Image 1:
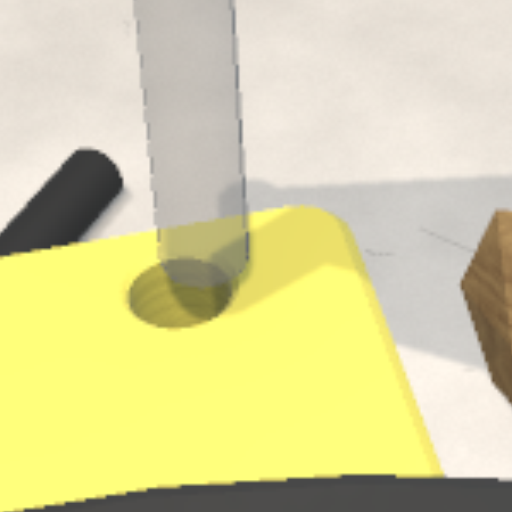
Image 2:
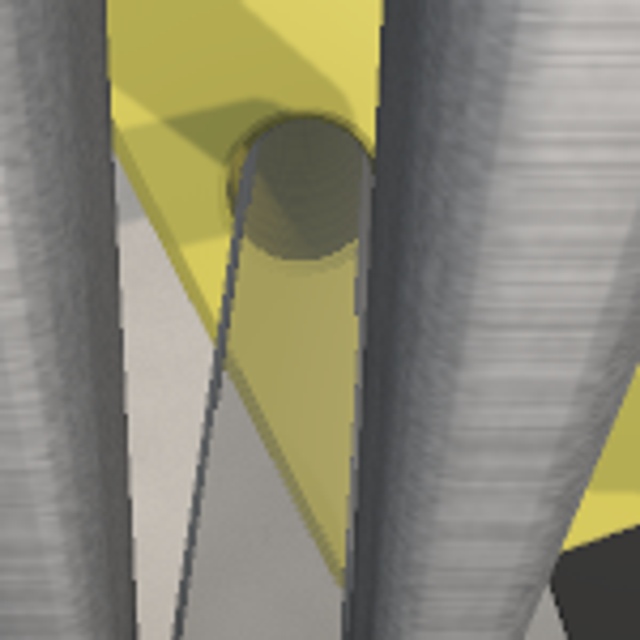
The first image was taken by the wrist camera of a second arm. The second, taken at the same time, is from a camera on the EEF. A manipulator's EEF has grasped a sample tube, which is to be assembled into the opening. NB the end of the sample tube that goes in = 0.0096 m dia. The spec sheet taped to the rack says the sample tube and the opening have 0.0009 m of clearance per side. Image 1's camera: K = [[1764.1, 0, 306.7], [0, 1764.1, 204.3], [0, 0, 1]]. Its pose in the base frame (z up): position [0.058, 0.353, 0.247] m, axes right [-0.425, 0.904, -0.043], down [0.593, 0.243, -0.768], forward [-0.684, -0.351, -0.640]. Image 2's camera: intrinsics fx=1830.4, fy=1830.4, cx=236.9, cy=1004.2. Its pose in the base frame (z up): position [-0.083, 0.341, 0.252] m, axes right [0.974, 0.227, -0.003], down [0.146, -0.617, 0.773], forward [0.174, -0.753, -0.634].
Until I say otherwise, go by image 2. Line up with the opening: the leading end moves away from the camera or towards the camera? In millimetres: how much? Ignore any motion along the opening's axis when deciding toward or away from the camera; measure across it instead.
away, 3.3 mm
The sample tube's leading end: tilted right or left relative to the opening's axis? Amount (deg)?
right, 4°
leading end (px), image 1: [205, 262]
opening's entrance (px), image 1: [179, 287]
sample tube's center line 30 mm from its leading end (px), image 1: [185, 17]
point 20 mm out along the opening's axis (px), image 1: [162, 142]
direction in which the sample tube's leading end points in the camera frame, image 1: [0.03, 0.81, 0.58]
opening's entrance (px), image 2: [302, 194]
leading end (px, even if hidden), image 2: [307, 179]
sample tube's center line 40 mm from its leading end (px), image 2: [273, 511]
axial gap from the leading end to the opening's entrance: 4.3 mm
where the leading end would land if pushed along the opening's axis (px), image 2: [305, 151]
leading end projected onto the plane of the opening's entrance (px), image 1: [208, 292]
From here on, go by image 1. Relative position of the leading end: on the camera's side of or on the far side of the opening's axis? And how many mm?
camera's side, 1.2 mm
